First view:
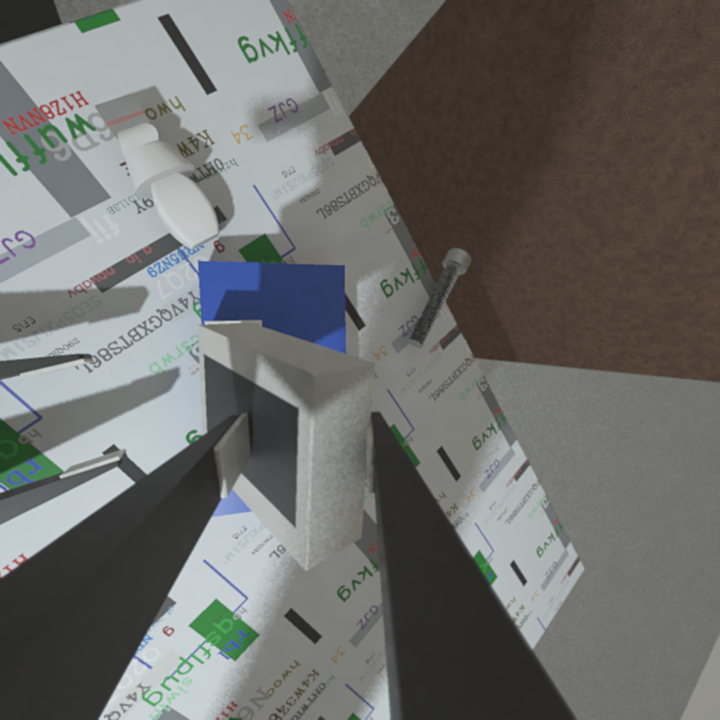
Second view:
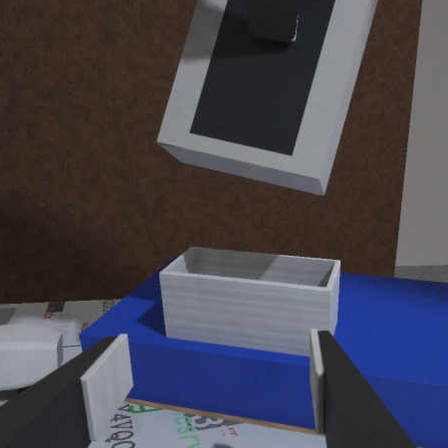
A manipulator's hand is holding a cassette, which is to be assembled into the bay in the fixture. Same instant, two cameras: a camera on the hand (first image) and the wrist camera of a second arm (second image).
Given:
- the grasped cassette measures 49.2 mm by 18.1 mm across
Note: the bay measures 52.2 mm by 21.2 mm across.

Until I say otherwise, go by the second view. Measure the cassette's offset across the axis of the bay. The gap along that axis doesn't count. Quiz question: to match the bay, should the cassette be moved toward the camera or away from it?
Away from it
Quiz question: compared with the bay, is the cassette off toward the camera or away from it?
Toward it
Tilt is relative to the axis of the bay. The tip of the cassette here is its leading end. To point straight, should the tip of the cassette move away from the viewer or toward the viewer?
away
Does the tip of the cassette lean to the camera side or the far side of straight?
It leans to the camera side, by 24°.
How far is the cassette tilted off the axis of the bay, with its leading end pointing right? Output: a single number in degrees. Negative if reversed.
-17
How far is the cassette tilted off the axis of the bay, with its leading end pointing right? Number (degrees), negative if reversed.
-17
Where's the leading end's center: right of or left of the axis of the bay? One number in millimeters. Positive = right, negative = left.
-2.3
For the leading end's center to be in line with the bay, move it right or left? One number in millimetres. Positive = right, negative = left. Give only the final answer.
2.3
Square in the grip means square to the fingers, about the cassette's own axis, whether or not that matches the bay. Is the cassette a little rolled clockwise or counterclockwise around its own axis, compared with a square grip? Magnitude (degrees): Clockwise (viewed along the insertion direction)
7° clockwise
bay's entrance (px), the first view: (236, 381)
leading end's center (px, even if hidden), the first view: (225, 389)
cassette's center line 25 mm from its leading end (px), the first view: (257, 410)
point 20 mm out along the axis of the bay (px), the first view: (232, 388)
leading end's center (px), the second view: (243, 170)
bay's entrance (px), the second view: (253, 265)
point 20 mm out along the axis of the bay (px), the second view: (251, 207)
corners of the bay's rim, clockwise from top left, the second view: (165, 270), (192, 248), (335, 261), (326, 287)
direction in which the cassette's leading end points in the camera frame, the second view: [-0.27, 0.96, -0.03]
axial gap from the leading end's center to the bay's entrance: 31.6 mm
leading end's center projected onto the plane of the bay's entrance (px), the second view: (246, 266)
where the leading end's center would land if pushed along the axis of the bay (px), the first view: (232, 377)
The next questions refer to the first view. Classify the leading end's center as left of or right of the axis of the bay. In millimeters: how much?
1.5 mm left
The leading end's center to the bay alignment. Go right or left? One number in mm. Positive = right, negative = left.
1.5
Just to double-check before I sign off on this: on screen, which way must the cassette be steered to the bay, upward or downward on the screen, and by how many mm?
Downward, 1.9 mm
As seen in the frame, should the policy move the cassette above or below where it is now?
Below
